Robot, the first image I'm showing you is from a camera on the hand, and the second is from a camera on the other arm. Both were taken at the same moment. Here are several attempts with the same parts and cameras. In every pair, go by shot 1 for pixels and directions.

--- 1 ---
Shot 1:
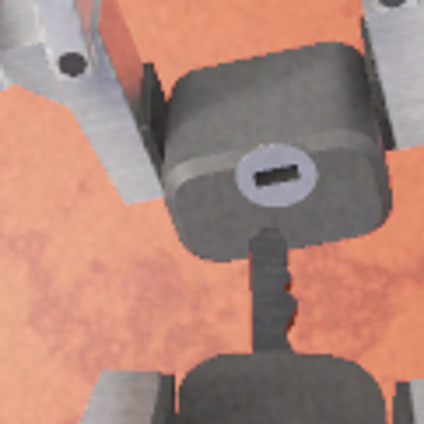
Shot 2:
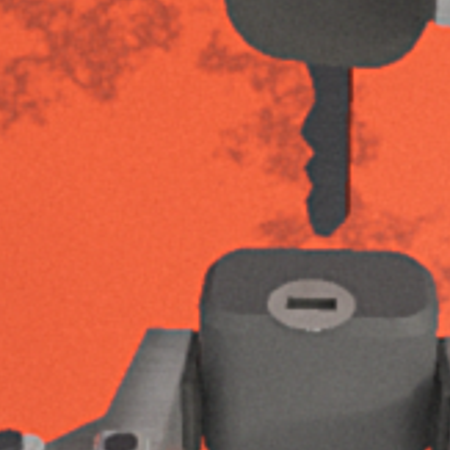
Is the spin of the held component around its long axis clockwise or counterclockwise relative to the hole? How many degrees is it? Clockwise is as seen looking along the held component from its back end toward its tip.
16.5° clockwise
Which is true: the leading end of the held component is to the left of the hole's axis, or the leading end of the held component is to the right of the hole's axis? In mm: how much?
1.1 mm left
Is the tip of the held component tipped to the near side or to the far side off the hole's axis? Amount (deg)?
0.4° to the far side
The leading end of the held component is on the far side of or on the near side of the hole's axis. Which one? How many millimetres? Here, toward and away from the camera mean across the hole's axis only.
2.5 mm to the far side
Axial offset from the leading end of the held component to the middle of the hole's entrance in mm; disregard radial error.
11.2 mm

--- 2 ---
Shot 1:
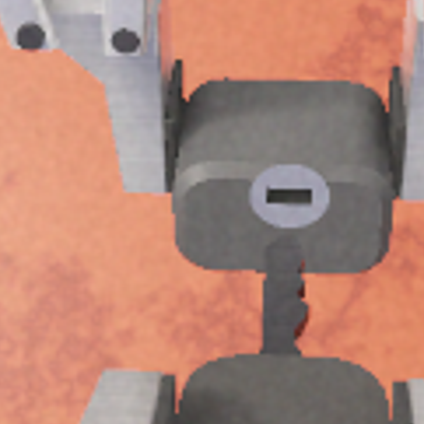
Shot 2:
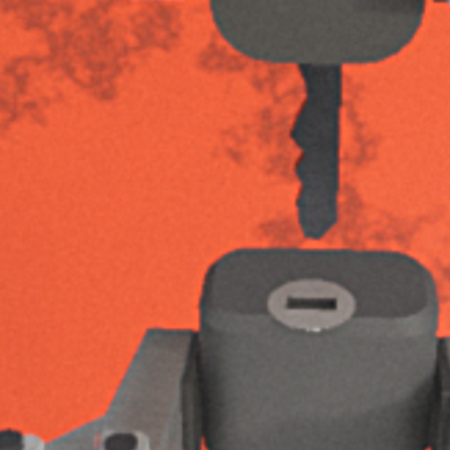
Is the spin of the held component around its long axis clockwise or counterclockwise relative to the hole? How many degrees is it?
0.0°
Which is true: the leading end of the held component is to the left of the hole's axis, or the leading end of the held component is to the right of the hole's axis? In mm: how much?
0.0 mm
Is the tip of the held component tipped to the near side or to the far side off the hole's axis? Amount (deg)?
0.0°
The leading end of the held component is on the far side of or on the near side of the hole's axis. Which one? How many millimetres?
0.0 mm
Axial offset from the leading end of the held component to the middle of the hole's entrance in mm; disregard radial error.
12.0 mm

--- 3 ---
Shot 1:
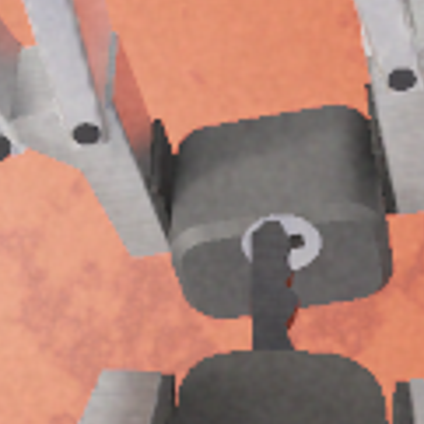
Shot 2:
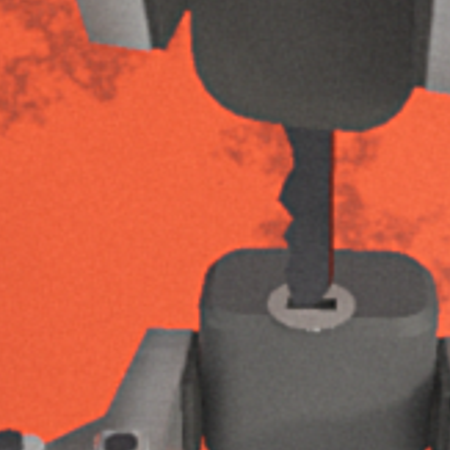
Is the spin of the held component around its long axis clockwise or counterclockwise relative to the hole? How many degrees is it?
14.7° clockwise
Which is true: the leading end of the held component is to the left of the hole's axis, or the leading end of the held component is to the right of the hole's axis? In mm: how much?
1.4 mm left
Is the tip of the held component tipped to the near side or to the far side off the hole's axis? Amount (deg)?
0.7° to the far side
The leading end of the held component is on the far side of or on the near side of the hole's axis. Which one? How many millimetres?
11.7 mm to the near side
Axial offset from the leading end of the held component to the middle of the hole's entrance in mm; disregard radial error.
8.3 mm

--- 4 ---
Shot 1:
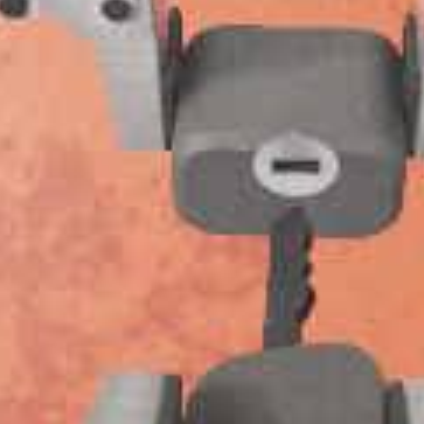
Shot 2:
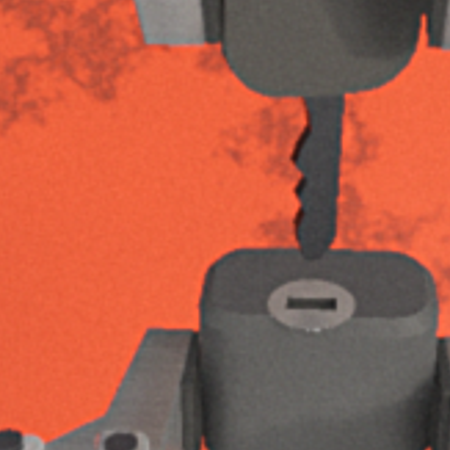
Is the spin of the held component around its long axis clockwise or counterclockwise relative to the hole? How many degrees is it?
18.2° counterclockwise
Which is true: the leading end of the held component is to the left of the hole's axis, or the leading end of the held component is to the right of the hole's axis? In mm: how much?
0.4 mm right
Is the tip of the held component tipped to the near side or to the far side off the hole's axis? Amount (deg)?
0.2° to the near side
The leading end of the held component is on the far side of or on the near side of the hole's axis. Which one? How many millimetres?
4.2 mm to the far side
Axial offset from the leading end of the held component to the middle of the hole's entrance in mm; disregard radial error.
5.8 mm

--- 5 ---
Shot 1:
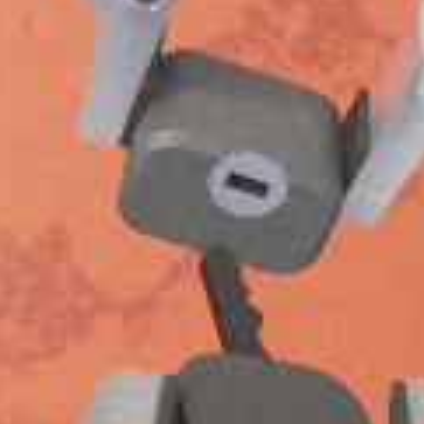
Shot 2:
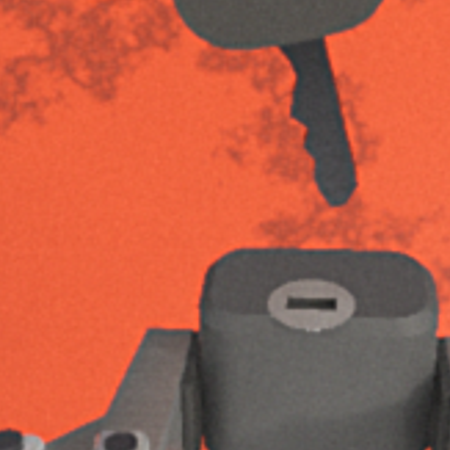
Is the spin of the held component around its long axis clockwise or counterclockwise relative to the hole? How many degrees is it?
1.1° clockwise
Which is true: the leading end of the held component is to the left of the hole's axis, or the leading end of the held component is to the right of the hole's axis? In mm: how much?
4.0 mm left
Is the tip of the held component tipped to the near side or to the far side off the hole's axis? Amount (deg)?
2.7° to the far side
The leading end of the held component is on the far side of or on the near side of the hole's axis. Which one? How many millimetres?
1.2 mm to the far side
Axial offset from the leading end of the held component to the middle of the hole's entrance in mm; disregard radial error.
16.3 mm
